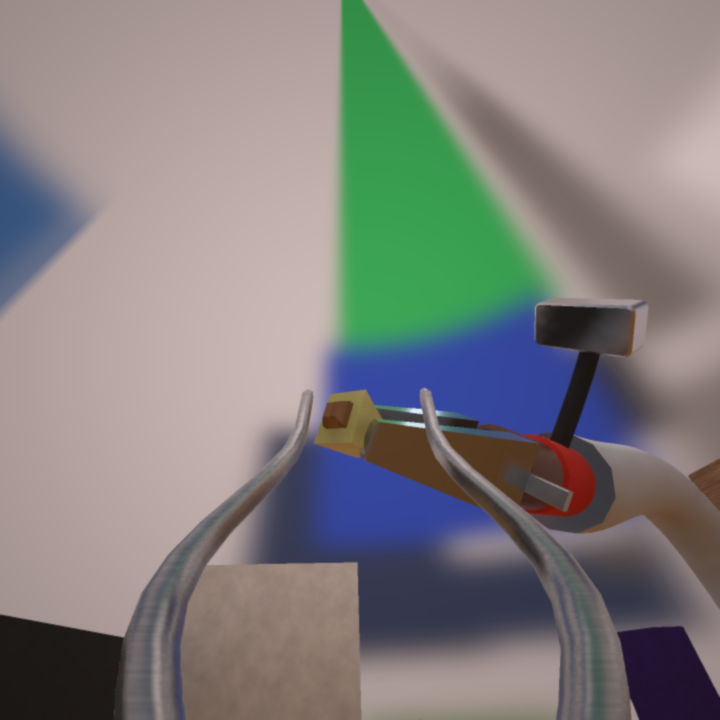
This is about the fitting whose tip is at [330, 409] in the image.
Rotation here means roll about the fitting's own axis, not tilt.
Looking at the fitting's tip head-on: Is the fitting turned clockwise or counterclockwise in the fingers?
counterclockwise
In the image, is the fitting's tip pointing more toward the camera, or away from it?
toward
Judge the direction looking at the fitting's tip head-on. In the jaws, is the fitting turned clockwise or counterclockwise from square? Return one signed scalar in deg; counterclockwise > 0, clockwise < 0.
27
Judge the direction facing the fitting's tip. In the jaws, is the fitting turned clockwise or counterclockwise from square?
counterclockwise
